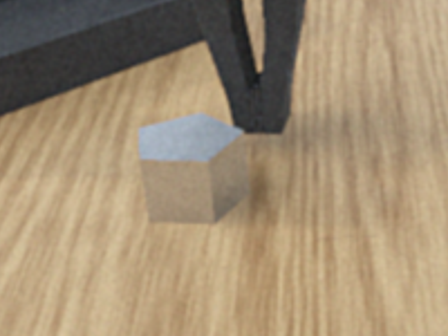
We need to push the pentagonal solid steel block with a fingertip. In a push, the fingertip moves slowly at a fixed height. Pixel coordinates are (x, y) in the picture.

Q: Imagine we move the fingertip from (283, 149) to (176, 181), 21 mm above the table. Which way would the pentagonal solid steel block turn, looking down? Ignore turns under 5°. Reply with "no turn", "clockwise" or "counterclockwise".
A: clockwise
